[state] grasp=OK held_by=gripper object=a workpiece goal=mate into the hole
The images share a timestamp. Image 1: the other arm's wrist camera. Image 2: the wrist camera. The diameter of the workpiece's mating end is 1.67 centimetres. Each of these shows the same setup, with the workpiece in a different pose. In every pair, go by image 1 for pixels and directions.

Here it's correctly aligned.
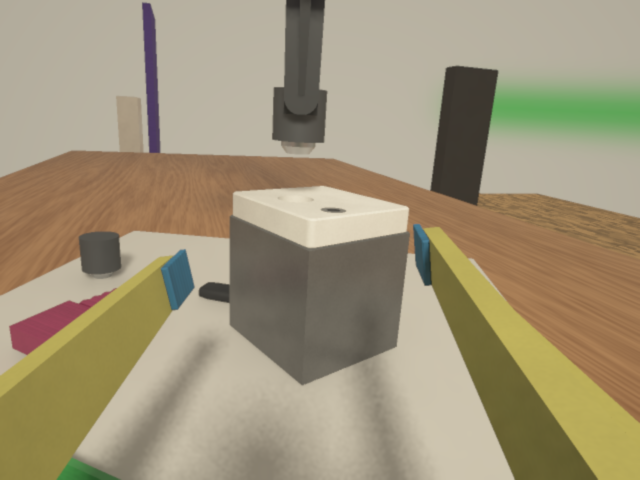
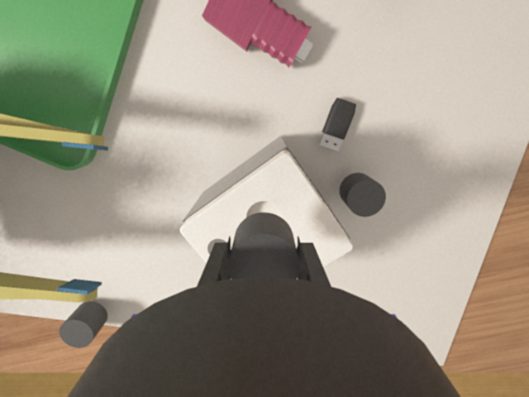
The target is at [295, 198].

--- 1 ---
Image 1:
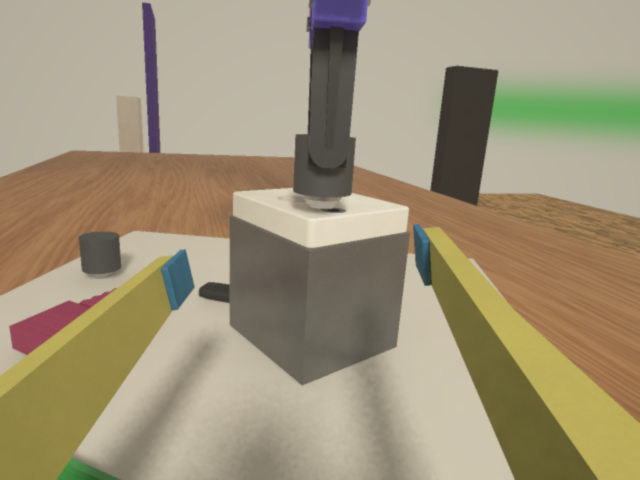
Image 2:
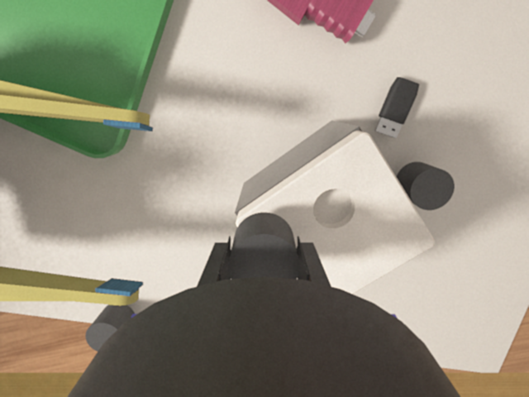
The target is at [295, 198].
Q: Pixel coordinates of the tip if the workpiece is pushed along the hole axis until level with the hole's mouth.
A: [321, 212]
